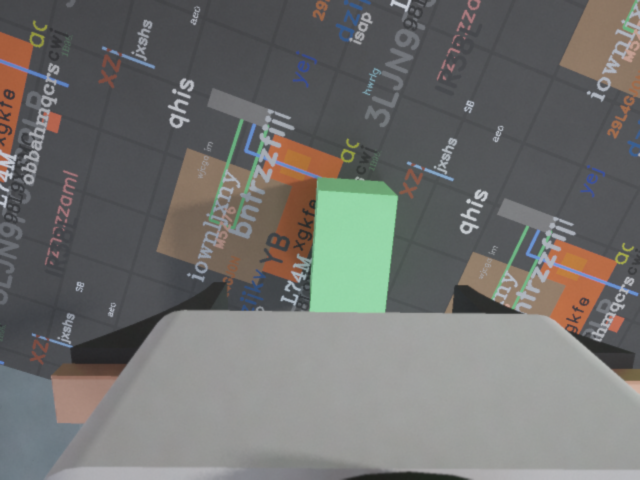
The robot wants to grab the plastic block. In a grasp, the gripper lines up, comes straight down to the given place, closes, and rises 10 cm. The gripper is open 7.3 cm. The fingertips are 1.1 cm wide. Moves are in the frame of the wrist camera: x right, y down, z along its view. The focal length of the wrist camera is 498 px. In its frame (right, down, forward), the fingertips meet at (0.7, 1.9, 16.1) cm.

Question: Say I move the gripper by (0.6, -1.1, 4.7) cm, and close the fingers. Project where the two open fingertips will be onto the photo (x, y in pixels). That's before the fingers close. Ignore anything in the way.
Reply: (262, 257) and (437, 259)

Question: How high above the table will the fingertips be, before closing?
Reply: 4.5 cm

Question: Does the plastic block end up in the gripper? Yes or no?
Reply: No

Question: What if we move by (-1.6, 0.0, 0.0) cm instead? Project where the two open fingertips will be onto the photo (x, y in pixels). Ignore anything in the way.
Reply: (178, 297) and (404, 300)

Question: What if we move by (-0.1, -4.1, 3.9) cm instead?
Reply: (244, 184) and (425, 187)

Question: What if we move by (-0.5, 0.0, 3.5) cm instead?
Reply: (230, 287) and (415, 289)

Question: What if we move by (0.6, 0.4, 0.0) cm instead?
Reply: (247, 311) and (472, 314)

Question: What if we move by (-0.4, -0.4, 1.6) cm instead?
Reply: (224, 282) and (429, 284)

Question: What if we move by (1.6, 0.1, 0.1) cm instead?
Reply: (279, 299) and (502, 302)

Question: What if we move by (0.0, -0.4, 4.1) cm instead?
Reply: (246, 276) and (426, 278)

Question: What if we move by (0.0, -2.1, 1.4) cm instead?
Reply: (235, 234) and (442, 237)
